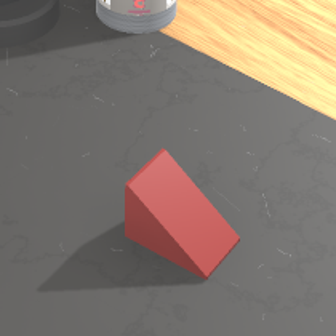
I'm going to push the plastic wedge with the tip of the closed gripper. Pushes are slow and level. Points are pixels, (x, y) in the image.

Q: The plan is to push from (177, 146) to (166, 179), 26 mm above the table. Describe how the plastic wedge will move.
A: It slides, and turns counterclockwise by about 15° (seen from above).
